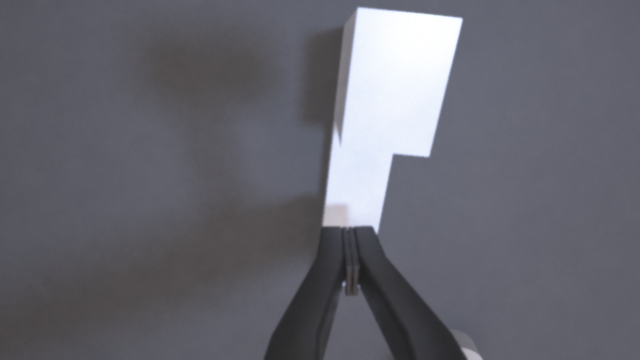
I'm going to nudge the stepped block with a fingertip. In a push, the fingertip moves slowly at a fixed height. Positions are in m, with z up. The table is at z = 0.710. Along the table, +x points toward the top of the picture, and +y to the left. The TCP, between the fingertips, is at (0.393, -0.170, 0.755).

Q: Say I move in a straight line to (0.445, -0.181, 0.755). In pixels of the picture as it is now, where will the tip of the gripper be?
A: (378, 128)

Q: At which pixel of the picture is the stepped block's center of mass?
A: (367, 136)

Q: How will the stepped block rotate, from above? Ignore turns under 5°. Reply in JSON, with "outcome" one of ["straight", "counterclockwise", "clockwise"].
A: {"outcome": "straight"}
